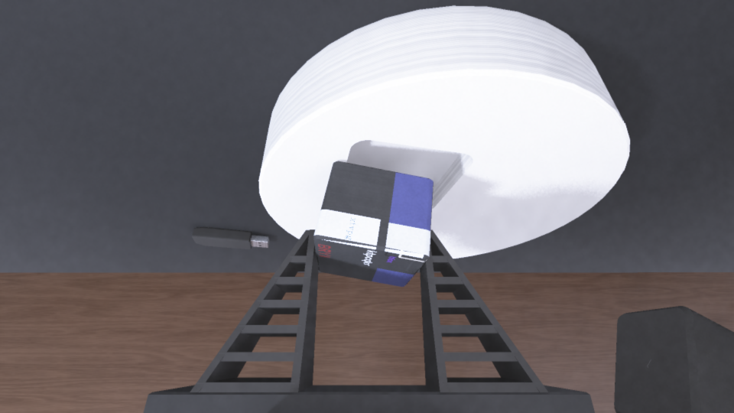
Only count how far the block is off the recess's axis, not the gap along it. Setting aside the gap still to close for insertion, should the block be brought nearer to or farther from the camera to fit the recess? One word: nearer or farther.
nearer

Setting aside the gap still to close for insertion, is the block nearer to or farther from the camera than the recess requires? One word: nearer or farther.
farther

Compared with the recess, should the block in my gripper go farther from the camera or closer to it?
It should go closer to the camera.

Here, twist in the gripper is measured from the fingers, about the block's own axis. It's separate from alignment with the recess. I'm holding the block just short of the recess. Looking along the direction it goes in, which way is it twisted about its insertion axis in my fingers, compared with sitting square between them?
Clockwise

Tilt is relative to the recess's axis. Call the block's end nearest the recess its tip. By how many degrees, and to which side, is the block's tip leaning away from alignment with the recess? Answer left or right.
9 degrees, right

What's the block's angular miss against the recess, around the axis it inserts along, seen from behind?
6 degrees counterclockwise

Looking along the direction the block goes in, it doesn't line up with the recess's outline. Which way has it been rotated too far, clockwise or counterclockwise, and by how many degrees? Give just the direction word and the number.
counterclockwise 6

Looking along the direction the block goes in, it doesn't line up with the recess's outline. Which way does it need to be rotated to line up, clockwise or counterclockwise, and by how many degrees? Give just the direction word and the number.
clockwise 6

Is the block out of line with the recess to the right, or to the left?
left

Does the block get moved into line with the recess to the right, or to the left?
right

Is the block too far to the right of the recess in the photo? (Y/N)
N

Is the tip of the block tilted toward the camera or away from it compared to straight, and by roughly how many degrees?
Away from the camera, 3°

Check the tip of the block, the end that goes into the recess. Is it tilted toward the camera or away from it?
Away from it
